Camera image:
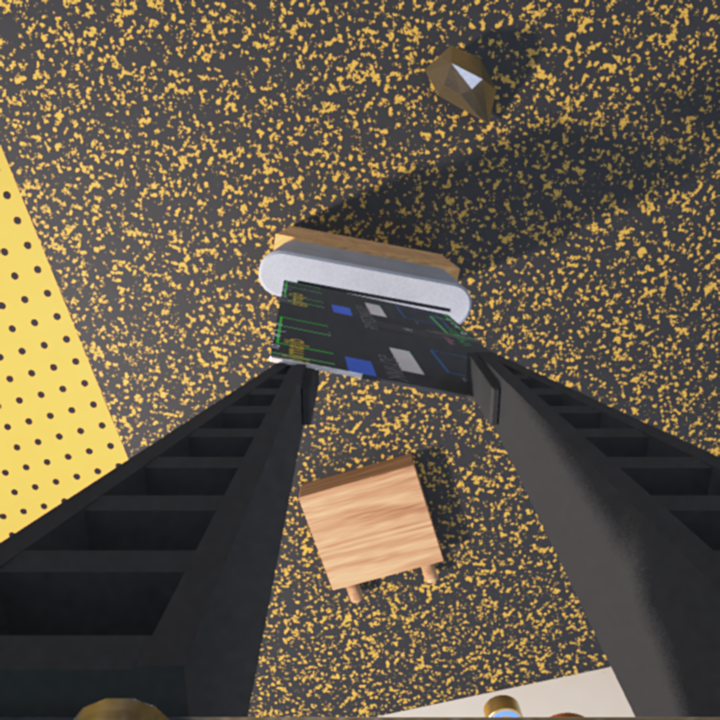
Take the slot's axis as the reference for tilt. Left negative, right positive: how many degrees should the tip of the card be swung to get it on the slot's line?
5°
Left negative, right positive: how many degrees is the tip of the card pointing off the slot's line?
-5°
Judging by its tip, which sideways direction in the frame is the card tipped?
Left
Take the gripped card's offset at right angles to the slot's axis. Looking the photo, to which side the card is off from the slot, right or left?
Left
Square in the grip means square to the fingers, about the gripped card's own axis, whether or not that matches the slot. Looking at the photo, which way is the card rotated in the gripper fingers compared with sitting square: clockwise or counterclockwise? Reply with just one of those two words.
clockwise
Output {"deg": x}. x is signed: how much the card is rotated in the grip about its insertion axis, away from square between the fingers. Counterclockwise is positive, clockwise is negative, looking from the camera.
{"deg": -13}
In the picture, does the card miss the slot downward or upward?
It misses upward in the picture.
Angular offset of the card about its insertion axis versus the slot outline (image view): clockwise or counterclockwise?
clockwise
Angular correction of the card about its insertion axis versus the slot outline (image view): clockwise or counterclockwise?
counterclockwise
